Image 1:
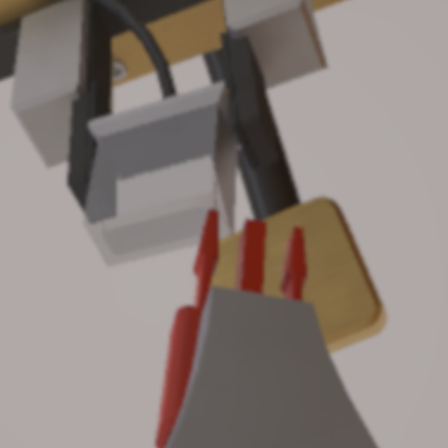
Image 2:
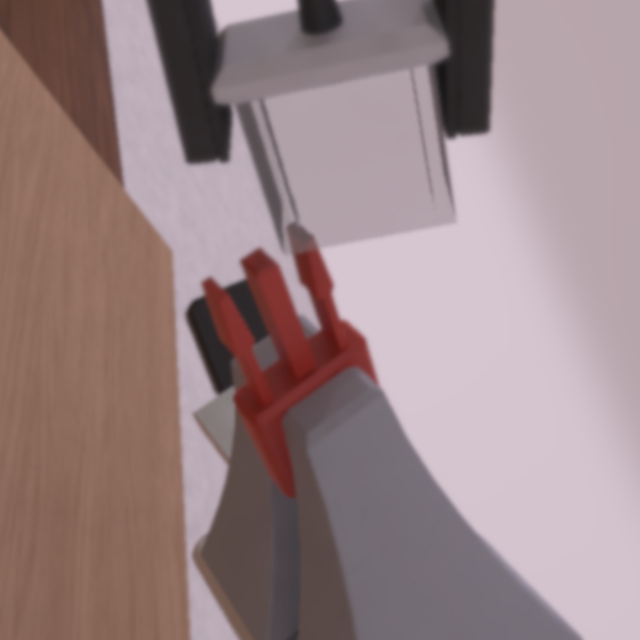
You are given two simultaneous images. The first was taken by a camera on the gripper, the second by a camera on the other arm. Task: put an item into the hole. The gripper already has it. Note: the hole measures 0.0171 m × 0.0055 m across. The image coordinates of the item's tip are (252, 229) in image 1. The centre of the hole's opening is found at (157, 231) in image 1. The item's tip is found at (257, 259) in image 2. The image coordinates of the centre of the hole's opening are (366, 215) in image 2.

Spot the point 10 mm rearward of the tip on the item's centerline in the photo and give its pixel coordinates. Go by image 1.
(249, 274)
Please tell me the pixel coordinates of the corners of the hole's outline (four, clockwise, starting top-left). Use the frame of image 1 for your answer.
(99, 232), (203, 205), (216, 231), (114, 256)
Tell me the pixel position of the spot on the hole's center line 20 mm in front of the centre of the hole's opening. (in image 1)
(146, 327)
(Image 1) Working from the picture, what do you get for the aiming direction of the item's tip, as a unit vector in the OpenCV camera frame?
[0.11, -0.69, 0.72]
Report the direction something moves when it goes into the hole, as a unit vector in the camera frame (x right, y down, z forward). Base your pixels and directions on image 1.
[0.08, -0.71, 0.70]
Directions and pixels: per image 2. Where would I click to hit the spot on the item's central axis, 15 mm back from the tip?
(287, 336)
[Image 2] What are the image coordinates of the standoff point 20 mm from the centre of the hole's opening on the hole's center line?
(390, 322)
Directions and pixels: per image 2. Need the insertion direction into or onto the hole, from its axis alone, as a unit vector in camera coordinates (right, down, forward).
[-0.21, -0.78, -0.59]
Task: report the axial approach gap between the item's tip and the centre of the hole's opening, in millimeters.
1
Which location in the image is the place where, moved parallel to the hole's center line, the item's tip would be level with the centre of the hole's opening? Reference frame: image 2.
(256, 255)
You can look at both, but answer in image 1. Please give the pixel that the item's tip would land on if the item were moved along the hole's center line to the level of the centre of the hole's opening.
(252, 226)
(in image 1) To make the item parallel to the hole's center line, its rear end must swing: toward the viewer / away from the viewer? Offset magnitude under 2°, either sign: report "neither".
neither
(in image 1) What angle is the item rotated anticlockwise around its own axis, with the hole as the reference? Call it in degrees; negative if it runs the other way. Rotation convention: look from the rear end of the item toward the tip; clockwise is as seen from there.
-33
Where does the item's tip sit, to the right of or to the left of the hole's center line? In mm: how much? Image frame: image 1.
14 mm right
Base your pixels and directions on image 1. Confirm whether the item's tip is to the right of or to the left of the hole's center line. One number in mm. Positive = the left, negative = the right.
-14
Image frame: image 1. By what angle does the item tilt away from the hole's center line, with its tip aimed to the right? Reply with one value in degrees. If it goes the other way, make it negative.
2
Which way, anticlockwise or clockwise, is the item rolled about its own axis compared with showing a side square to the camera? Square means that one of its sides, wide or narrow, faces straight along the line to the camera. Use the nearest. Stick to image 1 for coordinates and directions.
Clockwise
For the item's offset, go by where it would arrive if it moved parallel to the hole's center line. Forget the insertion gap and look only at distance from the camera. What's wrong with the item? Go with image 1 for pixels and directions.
Too close to the camera.
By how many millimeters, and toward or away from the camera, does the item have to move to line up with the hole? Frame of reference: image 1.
3 mm away from the camera.
